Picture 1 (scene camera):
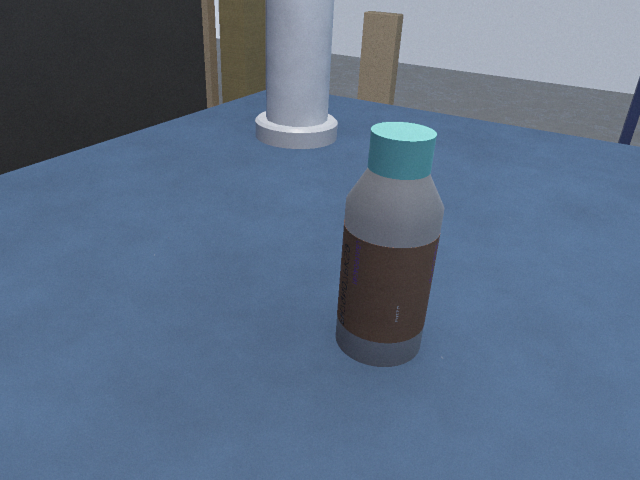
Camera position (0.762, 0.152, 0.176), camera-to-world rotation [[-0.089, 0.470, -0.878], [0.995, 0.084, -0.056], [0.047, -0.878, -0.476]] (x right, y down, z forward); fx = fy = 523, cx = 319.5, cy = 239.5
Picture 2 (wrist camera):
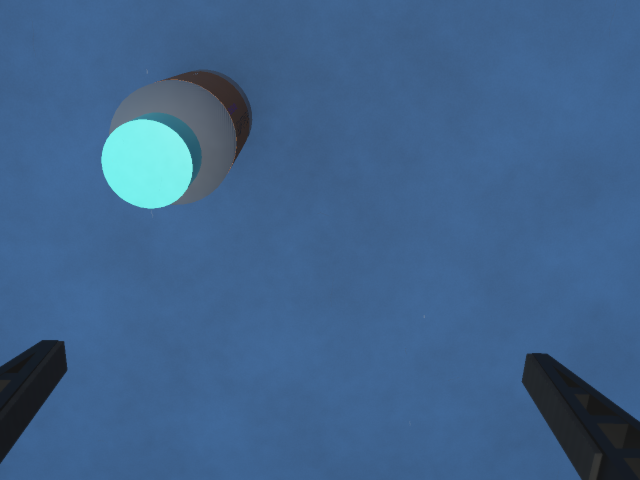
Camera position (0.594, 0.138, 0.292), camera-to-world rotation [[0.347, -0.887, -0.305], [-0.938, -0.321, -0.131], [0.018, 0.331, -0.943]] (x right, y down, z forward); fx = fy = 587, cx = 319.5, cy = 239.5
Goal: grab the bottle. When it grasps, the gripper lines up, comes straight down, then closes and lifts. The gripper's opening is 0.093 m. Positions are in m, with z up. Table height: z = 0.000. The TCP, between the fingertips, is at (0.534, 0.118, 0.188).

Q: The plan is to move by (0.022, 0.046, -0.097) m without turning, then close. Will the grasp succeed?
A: No

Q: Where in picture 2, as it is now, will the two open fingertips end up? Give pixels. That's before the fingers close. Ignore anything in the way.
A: (55, 110) and (333, 120)

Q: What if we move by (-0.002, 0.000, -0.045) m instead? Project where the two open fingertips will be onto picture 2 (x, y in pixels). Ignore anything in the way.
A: (128, 277) and (463, 287)
